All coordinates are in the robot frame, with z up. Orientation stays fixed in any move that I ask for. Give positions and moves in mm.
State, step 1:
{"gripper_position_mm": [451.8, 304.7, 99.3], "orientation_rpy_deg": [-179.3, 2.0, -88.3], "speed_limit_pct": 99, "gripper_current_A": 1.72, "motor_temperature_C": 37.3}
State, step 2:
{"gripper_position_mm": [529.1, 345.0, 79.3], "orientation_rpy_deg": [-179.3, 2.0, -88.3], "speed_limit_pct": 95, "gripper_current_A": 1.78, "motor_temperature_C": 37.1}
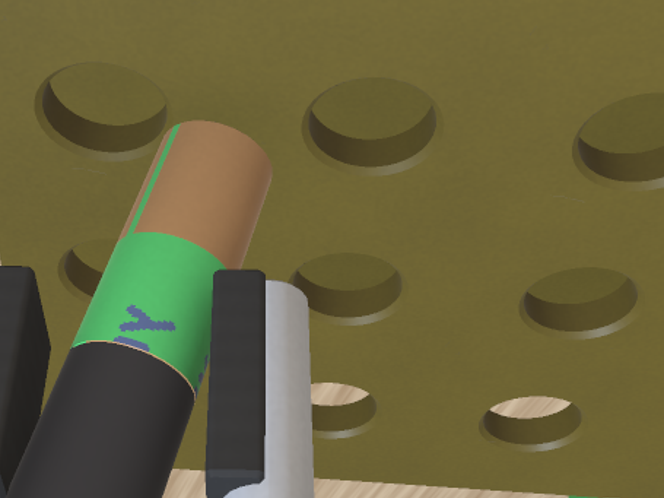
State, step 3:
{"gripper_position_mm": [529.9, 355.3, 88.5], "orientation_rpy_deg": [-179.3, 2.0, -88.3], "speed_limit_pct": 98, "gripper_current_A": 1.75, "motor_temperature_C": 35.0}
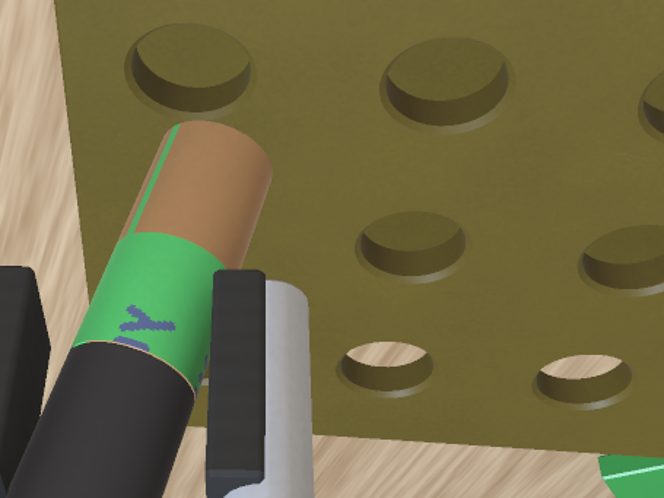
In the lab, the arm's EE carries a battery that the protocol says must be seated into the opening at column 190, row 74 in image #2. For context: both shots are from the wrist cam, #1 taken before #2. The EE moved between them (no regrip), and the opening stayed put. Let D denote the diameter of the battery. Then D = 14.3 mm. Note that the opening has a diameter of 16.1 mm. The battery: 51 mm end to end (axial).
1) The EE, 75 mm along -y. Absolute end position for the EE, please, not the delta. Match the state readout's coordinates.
[529.9, 280.3, 88.5]

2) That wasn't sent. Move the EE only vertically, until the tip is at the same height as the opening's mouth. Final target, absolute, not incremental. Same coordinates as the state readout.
[529.9, 355.3, 73.7]

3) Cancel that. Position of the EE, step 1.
[451.8, 304.7, 99.3]
